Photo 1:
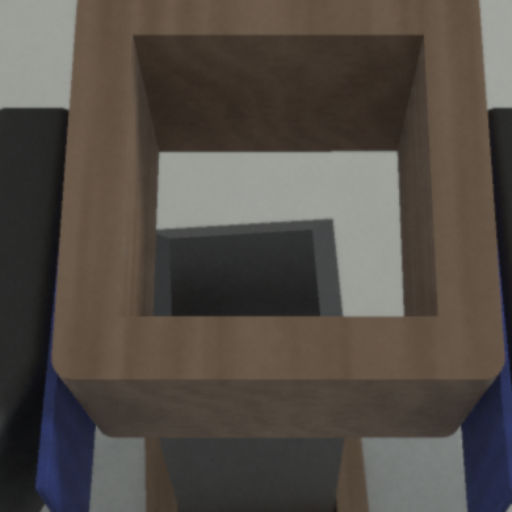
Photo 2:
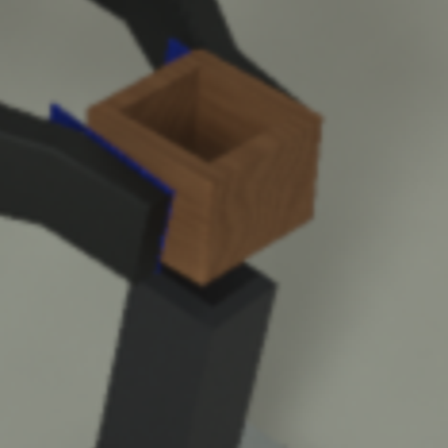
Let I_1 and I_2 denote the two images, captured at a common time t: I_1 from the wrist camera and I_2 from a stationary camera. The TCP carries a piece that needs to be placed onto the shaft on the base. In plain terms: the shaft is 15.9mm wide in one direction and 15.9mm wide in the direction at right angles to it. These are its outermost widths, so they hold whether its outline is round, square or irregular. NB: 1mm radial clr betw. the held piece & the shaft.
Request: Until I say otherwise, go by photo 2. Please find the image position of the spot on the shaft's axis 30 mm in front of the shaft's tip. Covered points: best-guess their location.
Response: [241, 114]
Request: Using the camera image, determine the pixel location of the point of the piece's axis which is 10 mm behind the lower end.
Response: [200, 159]
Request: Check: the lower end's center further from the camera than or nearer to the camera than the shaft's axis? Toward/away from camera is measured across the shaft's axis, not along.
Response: nearer
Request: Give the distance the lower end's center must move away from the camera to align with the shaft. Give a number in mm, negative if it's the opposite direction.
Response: 1.1
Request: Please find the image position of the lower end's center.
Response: [196, 215]
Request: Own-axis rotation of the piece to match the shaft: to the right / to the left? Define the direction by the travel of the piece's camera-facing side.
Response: right
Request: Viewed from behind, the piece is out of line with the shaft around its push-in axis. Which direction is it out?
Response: Clockwise
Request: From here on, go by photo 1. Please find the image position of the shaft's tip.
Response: [245, 299]
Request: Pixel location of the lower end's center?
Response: [278, 265]
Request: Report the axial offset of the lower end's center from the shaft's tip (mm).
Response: 10.6
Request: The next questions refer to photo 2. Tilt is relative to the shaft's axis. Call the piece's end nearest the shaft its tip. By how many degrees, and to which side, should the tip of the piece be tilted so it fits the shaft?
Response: 6° to the left
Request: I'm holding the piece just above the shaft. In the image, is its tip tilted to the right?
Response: Yes
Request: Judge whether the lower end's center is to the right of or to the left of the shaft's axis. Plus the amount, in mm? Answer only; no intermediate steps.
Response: 3.2 mm left
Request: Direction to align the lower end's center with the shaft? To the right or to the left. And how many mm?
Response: 3.2 mm right
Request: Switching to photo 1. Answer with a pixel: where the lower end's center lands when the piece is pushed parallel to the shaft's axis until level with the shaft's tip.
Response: [278, 322]
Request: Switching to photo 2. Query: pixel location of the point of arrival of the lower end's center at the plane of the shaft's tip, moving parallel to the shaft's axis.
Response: [184, 269]
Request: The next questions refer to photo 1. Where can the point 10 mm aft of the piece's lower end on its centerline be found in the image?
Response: [278, 216]
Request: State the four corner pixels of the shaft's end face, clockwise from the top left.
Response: [169, 238], [312, 229], [325, 363], [173, 373]
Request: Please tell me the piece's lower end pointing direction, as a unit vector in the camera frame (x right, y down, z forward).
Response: [0.00, 0.37, 0.93]
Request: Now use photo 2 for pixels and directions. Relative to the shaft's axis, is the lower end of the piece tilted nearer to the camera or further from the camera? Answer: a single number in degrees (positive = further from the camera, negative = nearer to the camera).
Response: -4
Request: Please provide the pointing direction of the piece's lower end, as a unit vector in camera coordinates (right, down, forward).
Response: [-0.01, 0.84, 0.55]
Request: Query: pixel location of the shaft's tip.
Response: [206, 269]
